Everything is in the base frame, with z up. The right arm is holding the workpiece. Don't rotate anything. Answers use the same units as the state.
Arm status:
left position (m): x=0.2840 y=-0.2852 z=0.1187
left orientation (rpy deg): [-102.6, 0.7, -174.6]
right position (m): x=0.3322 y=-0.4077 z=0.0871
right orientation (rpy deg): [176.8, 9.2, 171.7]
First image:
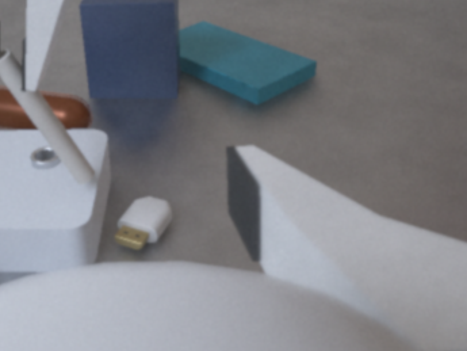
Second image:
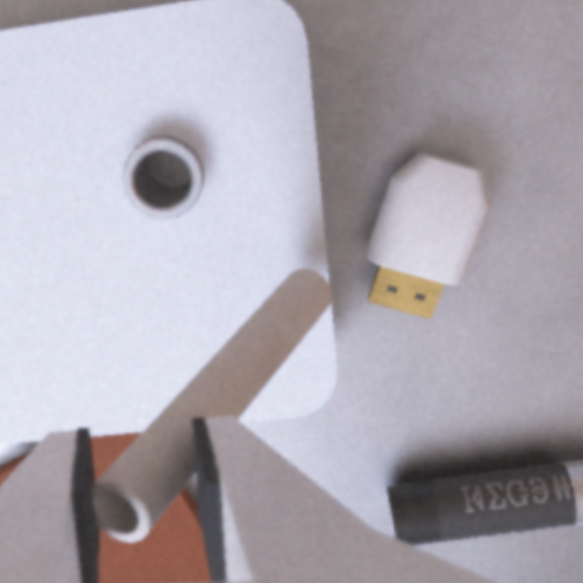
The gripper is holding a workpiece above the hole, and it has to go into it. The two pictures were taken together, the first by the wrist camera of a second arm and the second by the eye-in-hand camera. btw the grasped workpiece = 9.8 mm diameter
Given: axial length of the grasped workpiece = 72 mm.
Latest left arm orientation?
[-102.6, 0.7, -174.6]
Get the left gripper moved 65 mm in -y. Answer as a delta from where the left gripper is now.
x=0.0000 y=-0.0650 z=0.0000
